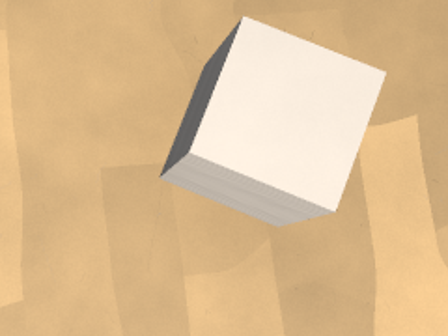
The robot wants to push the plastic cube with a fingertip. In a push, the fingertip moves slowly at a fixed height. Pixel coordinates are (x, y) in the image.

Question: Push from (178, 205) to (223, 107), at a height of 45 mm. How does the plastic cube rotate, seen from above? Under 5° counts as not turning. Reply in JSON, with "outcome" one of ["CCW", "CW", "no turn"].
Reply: {"outcome": "CW"}
